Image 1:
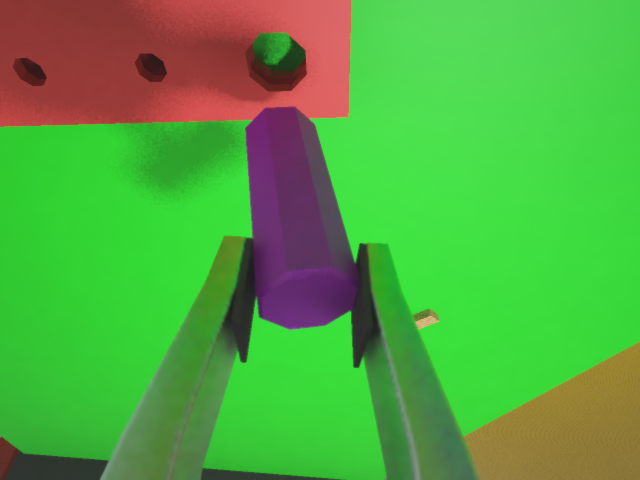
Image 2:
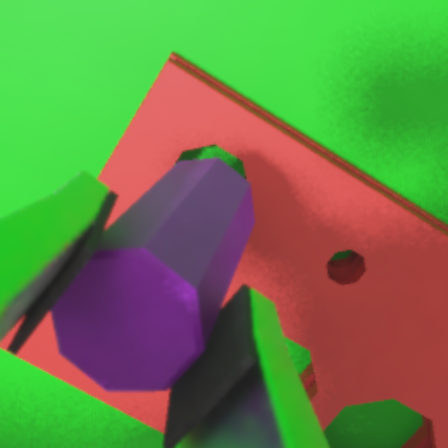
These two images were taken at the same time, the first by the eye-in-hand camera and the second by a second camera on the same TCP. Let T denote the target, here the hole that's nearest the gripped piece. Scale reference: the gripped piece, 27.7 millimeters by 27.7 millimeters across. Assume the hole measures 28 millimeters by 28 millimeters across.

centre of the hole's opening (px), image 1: (276, 63)
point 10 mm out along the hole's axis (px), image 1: (274, 73)
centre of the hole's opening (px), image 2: (207, 184)
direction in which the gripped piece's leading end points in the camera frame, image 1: [-0.15, -0.72, 0.67]
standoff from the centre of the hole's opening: 47 mm
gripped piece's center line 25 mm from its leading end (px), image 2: (187, 231)
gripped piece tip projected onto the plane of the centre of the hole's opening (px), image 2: (209, 158)
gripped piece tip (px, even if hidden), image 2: (205, 205)
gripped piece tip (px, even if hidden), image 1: (280, 136)
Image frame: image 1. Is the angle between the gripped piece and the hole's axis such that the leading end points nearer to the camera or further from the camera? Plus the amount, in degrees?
further, 3.0°
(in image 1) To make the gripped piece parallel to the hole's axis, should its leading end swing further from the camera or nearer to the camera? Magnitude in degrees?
nearer, 3.0°
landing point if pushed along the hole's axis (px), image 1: (288, 80)
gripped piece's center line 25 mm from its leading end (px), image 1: (287, 175)
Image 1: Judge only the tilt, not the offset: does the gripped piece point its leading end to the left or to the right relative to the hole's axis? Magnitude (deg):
left, 9.9°
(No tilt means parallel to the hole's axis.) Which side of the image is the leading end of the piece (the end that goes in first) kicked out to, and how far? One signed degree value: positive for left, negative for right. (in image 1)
9.9°
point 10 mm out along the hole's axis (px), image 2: (206, 194)
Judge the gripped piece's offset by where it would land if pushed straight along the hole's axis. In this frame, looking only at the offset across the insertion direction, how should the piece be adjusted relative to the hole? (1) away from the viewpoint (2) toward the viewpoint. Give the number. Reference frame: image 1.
2
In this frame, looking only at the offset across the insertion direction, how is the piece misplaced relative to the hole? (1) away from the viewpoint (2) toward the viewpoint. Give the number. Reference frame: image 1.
1
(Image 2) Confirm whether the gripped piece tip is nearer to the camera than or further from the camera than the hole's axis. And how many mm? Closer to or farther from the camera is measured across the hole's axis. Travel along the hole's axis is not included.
nearer, 10 mm
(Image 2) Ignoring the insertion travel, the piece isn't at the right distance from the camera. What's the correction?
Move it farther from the camera.
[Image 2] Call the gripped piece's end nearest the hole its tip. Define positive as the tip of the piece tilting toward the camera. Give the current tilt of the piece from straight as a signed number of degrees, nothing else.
-4.6
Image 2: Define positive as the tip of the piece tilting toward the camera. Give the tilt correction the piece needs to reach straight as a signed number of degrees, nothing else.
4.6
